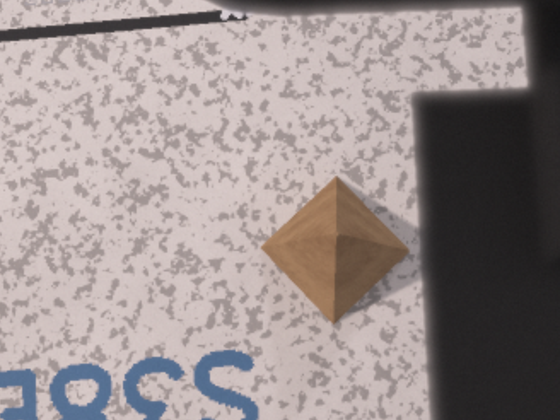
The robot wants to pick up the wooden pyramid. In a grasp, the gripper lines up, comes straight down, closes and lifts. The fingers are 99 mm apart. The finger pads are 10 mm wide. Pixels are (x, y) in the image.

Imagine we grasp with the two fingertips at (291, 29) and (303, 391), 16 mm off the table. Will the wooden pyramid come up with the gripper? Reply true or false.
false
